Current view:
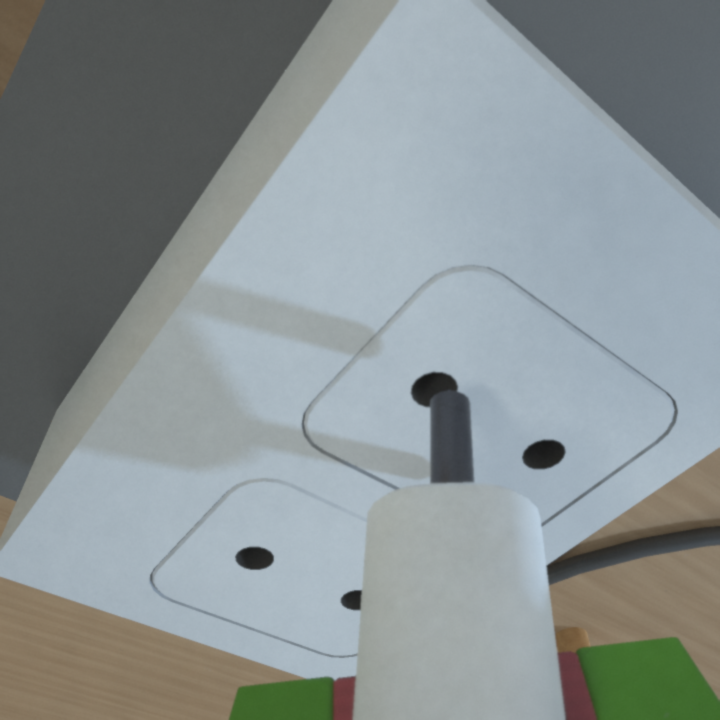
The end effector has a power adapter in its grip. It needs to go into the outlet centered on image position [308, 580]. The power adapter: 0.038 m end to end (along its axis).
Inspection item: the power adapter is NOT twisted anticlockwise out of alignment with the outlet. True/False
True

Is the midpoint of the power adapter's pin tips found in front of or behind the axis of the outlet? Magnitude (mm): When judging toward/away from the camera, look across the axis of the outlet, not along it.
29.5 mm in front

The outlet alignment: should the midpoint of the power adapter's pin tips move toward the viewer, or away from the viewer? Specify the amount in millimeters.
29.5 mm away

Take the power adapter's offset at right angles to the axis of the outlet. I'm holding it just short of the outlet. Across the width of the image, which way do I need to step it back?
To the left.

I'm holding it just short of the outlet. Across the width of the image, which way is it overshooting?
To the right.
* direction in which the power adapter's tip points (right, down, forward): [0.07, -0.72, 0.69]
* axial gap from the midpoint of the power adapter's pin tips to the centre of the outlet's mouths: 4.1 mm

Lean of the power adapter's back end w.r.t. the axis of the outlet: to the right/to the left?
left

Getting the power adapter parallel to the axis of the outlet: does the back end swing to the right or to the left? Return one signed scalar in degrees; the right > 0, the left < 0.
7
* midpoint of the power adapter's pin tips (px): (455, 451)
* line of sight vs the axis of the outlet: 56 degrees
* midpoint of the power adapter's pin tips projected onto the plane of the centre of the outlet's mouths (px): (450, 428)

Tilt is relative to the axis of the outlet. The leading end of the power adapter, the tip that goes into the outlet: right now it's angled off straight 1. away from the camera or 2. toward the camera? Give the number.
2

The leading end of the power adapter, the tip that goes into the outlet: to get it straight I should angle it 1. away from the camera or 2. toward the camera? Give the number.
1

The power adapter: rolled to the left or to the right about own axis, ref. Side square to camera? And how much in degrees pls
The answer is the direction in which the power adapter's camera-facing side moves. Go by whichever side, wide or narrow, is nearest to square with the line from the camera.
2 degrees left
